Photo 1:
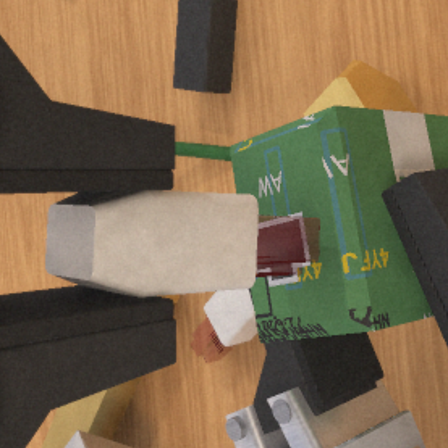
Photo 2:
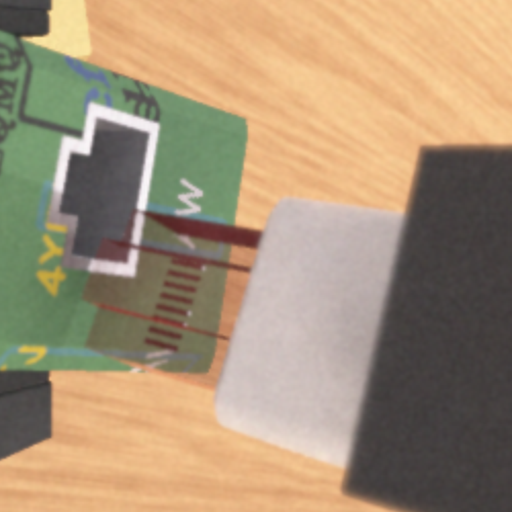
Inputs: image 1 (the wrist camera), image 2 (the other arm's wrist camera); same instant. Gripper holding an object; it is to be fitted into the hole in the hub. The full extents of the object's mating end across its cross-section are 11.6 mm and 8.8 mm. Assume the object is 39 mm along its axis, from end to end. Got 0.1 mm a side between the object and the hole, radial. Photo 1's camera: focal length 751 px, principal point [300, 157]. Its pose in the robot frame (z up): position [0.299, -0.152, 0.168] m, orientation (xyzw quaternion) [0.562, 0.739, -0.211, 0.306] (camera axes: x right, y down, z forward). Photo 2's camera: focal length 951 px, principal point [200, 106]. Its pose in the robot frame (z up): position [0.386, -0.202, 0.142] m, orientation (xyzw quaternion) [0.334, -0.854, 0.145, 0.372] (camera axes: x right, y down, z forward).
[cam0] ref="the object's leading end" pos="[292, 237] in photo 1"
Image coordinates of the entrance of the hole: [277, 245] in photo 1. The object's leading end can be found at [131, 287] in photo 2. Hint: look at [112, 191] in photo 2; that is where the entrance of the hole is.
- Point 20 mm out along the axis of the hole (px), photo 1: [181, 254]
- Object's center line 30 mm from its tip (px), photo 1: [132, 240]
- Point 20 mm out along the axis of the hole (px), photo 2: [304, 212]
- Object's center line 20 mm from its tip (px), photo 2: [344, 338]
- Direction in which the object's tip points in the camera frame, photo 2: [-0.78, -0.06, 0.62]
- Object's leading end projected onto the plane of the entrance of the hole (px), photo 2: [98, 281]
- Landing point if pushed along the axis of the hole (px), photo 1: [309, 236]

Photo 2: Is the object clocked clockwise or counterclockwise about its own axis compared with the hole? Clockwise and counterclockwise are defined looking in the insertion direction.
Clockwise

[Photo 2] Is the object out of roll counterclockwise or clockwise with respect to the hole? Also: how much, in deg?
Clockwise, 13 deg

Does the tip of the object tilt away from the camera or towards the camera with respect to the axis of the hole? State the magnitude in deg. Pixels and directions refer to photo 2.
Towards, 3 deg

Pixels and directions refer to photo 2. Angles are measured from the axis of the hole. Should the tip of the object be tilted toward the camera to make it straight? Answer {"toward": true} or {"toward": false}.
{"toward": false}

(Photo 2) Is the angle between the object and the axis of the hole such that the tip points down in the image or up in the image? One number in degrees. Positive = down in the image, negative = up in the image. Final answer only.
-2

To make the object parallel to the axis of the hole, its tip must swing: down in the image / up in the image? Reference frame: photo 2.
Down
